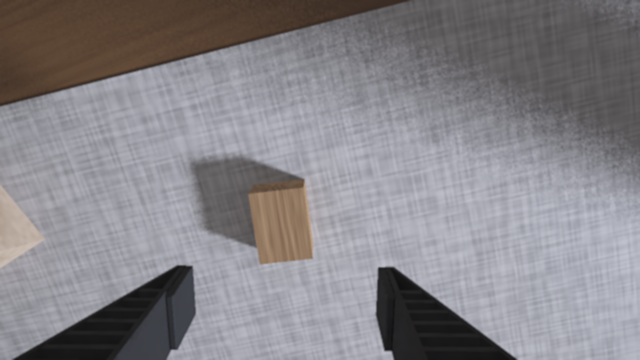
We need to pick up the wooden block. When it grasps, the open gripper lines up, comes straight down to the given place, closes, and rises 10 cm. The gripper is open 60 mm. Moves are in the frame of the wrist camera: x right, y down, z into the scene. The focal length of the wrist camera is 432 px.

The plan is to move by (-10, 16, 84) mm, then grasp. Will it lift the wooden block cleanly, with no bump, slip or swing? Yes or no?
No

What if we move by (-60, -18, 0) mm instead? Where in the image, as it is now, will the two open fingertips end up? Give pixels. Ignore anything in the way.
(13, 235) and (194, 236)

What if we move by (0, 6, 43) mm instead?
(223, 277) and (363, 278)
